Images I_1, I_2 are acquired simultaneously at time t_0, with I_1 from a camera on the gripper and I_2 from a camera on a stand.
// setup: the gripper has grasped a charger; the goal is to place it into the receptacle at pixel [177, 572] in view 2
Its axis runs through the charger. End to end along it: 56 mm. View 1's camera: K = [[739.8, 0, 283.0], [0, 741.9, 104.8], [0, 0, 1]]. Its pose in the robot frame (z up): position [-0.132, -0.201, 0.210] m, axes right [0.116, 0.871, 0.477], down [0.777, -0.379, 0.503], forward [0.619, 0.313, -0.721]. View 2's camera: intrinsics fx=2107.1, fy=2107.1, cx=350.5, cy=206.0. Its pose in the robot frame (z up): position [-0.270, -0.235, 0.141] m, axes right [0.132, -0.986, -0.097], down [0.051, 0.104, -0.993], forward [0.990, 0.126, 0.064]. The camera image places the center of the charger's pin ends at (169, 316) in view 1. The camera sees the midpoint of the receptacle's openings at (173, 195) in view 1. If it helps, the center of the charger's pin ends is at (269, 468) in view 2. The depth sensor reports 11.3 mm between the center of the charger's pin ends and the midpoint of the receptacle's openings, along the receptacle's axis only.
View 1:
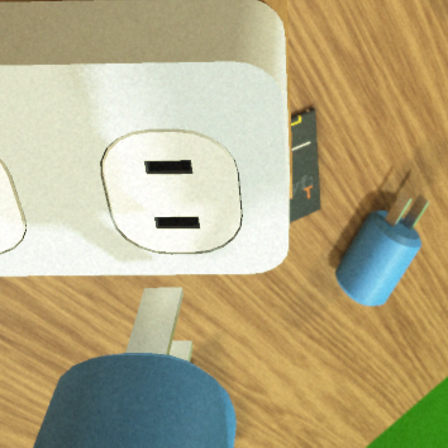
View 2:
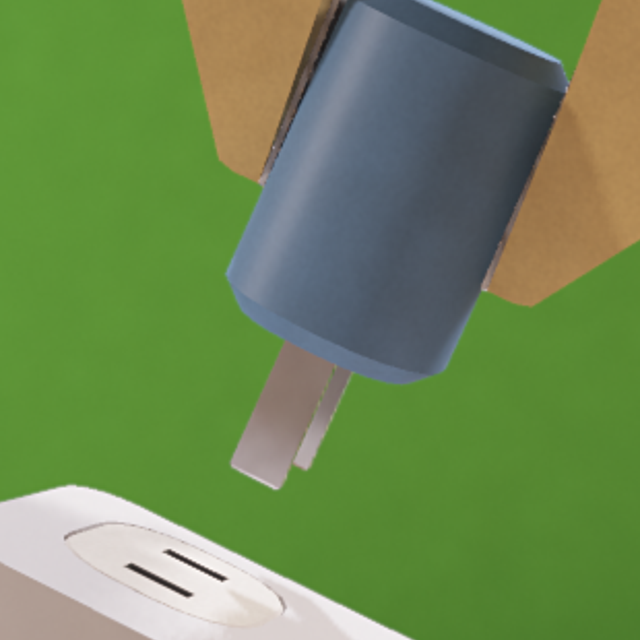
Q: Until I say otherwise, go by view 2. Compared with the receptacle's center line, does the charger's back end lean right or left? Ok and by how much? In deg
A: right, 1.1 degrees

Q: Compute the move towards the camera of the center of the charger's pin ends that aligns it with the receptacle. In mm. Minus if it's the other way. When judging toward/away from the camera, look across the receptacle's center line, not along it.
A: 17

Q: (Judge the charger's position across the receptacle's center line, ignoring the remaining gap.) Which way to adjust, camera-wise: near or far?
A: Near.

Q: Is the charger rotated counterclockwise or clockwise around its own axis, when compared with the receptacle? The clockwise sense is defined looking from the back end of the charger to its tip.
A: counterclockwise

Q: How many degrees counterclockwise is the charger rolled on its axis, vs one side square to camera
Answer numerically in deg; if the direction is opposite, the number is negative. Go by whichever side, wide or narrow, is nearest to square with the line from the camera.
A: -9.9

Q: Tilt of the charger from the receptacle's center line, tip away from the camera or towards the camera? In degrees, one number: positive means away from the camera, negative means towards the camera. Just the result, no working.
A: 5.1

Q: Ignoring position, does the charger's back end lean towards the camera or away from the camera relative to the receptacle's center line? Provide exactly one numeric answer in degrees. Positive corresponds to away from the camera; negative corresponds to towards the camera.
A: -5.1
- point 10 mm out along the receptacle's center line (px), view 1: (164, 239)
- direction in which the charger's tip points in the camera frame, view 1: [0.06, -0.52, 0.85]
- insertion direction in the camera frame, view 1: [0.02, -0.59, 0.81]
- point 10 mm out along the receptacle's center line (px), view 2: (214, 488)
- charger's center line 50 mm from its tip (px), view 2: (448, 73)
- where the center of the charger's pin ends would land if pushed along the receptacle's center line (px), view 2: (231, 557)
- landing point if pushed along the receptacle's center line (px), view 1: (178, 265)
